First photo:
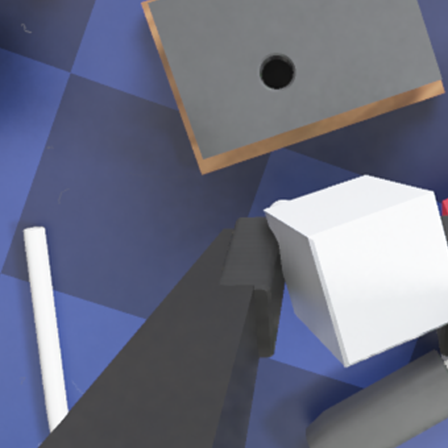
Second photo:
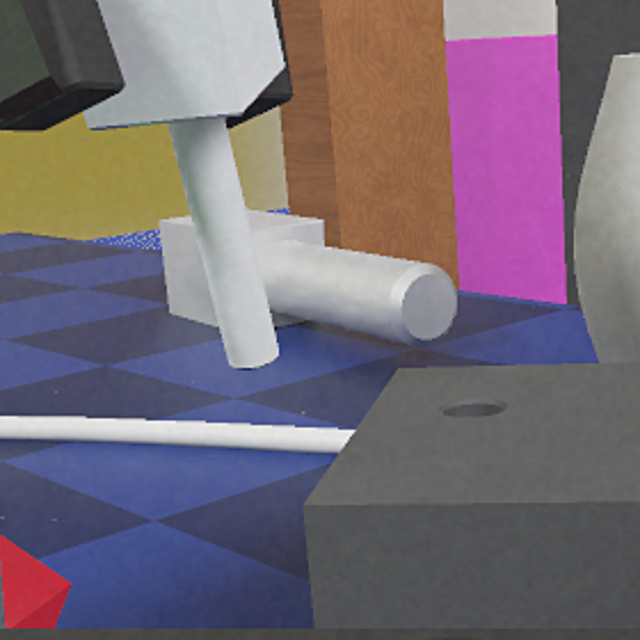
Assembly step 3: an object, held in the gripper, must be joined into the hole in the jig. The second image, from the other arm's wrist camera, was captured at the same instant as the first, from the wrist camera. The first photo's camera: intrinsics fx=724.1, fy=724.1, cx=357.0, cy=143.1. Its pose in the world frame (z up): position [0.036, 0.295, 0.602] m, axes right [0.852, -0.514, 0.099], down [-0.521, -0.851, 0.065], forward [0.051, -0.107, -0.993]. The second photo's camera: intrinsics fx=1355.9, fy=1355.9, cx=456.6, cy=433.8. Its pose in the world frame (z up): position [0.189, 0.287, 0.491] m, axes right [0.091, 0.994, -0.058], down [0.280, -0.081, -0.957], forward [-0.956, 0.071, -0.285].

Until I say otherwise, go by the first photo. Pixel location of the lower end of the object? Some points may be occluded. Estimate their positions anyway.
[282, 215]

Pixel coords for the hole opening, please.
[276, 72]

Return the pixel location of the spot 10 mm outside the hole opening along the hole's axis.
[275, 70]

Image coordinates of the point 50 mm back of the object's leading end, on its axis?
[365, 264]

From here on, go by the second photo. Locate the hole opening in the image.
[473, 408]

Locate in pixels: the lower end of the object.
[254, 359]

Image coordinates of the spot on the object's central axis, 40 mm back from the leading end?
[175, 37]

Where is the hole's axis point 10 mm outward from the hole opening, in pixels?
[468, 324]

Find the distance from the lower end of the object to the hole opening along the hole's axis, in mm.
5 mm

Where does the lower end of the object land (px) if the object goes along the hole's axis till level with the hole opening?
[258, 394]

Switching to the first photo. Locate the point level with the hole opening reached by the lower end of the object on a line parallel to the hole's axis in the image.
[282, 211]

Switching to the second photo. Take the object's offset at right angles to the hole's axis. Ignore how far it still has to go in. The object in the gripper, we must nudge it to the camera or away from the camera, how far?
To the camera, 14 mm.

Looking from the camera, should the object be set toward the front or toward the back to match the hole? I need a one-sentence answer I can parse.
It should be set toward the front.

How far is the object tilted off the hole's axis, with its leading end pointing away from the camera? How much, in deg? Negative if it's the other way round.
12

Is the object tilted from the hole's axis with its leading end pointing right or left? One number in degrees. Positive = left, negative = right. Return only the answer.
-6

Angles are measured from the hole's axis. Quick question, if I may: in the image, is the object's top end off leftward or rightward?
It is off 6° leftward.
